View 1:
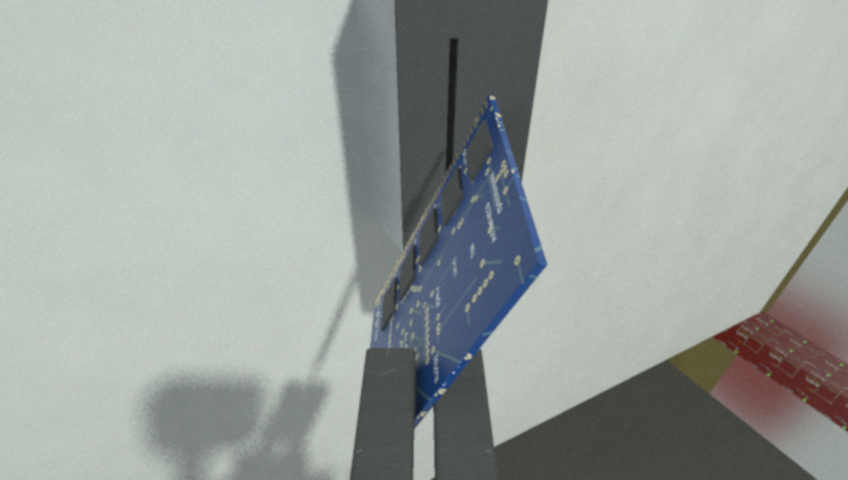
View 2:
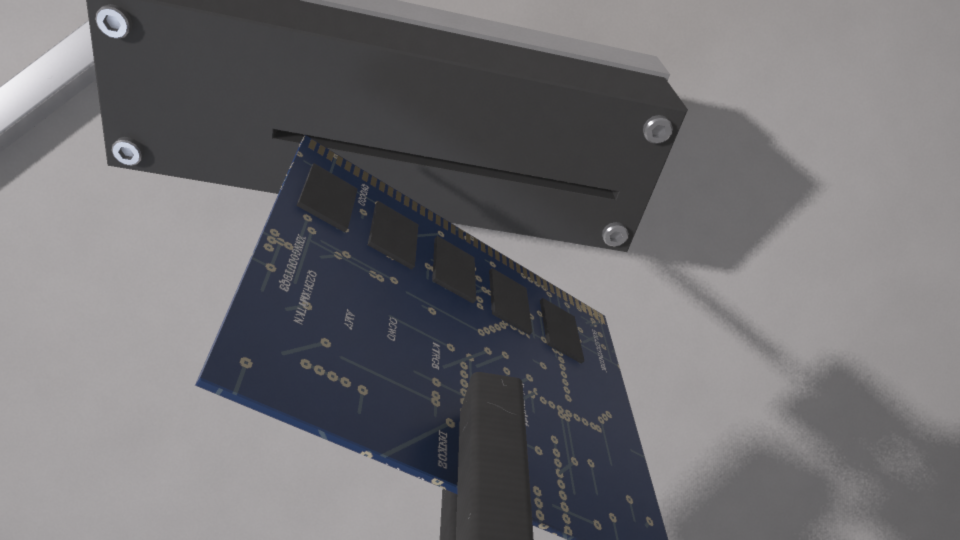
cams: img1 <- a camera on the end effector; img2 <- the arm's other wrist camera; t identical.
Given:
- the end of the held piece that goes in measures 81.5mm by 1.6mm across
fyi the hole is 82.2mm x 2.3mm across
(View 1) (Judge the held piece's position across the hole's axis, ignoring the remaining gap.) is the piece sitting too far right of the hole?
no

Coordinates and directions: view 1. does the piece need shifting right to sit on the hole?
yes

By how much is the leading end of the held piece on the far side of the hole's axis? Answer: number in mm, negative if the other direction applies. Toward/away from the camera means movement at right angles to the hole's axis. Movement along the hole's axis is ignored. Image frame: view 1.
5

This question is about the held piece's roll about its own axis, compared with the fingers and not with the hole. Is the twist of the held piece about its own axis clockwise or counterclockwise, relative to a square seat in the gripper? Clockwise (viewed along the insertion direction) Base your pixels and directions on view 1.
Clockwise

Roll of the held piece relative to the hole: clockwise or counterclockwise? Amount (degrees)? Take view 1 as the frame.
24° clockwise
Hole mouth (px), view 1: (449, 171)
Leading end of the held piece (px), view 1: (425, 215)
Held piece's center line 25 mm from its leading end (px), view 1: (425, 269)
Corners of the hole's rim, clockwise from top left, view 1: (449, 43), (457, 43), (448, 265), (442, 265)
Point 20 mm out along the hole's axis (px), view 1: (451, 205)
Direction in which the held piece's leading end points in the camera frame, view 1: [0.00, -0.61, 0.79]
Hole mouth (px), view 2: (452, 166)
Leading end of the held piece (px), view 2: (468, 236)
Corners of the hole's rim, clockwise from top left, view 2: (278, 130), (614, 191), (611, 199), (278, 139)
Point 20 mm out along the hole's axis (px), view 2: (451, 210)
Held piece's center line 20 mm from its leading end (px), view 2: (470, 293)
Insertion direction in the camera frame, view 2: [-0.03, -0.59, 0.81]
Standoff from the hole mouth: 17 mm
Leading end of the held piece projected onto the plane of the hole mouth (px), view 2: (467, 197)
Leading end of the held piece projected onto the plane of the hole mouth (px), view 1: (425, 186)
